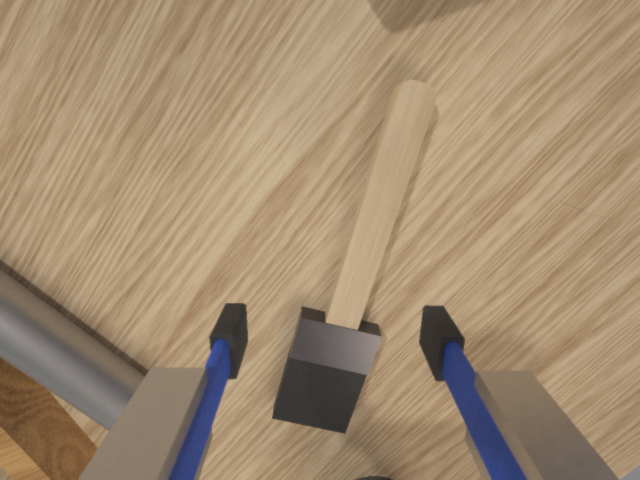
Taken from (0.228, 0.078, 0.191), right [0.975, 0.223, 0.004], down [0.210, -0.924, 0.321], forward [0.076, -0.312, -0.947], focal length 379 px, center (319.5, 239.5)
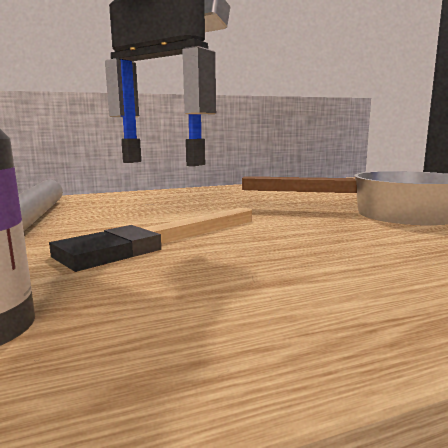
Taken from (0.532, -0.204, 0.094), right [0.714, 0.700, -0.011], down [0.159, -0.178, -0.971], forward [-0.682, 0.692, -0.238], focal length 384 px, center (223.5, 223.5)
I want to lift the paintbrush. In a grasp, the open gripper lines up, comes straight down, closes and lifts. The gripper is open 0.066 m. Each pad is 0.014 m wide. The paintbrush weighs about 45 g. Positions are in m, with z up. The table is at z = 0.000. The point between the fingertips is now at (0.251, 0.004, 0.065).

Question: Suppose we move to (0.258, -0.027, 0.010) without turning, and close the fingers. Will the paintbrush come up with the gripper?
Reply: Yes.

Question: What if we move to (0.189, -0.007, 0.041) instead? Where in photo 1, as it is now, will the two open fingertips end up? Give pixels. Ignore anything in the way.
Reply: (115, 289) and (265, 291)

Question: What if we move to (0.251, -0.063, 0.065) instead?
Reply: (222, 454) and (373, 455)
